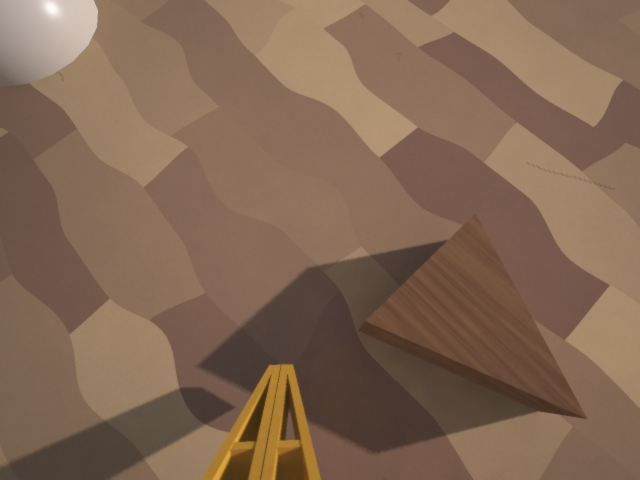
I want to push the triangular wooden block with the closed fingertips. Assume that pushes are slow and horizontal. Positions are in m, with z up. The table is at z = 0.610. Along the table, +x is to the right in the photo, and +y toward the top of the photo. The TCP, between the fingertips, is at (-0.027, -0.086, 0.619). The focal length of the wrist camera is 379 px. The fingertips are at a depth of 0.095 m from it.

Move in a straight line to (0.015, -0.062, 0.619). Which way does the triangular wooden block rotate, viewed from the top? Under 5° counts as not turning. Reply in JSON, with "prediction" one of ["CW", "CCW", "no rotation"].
{"prediction": "CW"}
